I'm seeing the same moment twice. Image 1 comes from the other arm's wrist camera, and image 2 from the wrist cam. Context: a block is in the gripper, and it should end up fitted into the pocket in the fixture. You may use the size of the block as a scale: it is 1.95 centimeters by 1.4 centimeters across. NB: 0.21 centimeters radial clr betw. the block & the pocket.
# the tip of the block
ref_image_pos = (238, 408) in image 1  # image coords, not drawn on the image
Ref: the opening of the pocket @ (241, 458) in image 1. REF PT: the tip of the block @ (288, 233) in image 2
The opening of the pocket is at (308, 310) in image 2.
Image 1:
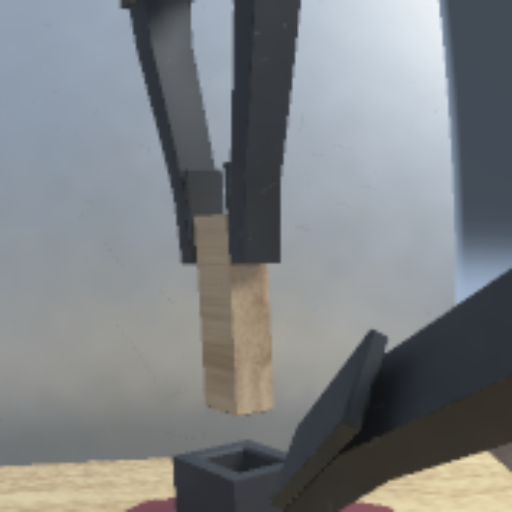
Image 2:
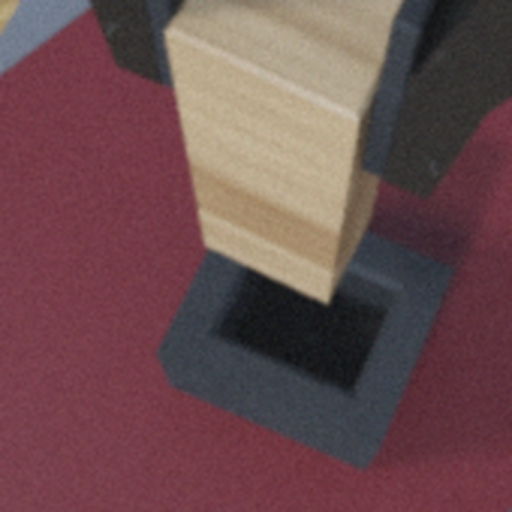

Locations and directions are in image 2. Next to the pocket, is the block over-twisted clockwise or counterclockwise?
clockwise
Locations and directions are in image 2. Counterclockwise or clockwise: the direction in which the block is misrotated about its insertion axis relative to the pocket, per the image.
clockwise
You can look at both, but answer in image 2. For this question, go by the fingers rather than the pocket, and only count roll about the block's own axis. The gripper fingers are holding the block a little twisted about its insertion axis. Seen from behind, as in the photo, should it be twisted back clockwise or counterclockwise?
Counterclockwise
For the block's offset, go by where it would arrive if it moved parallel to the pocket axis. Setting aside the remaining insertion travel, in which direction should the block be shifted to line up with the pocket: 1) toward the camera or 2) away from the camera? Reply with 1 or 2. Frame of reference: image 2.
1
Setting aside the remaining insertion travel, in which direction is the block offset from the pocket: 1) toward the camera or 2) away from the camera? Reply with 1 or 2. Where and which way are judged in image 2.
2
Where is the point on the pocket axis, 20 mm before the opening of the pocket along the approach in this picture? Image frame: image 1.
(239, 401)
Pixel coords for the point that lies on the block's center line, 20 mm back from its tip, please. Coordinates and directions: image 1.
(236, 348)
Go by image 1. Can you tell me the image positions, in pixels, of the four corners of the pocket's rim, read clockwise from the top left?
(200, 456), (243, 447), (283, 460), (239, 471)
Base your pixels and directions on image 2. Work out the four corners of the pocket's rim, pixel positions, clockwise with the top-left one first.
(265, 232), (397, 289), (354, 390), (217, 331)
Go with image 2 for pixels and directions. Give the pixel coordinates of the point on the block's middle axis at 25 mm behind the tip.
(290, 169)
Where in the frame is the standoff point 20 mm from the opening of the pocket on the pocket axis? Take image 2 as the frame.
(313, 274)
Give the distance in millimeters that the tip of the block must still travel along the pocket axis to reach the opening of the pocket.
19 mm
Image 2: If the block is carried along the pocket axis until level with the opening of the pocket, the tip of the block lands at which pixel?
(285, 271)
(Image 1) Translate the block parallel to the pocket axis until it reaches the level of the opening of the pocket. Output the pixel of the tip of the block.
(241, 464)
